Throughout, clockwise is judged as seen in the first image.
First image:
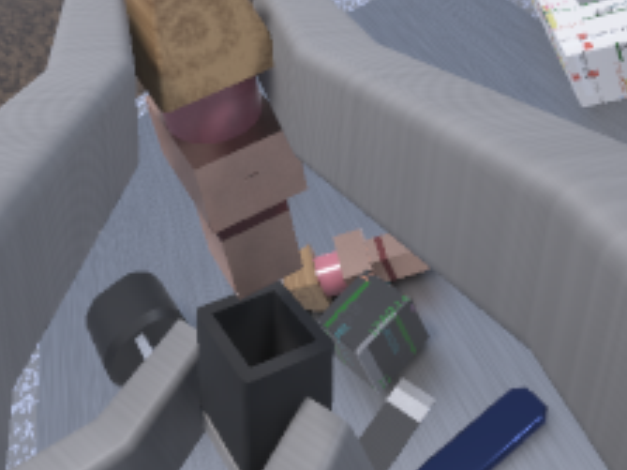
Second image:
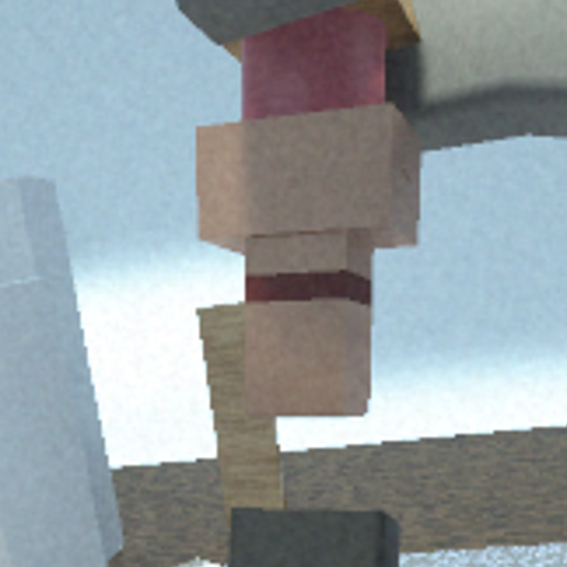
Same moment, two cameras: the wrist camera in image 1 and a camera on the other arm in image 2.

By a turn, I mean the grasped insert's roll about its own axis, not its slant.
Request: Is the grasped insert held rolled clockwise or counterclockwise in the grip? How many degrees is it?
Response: counterclockwise, 14 deg
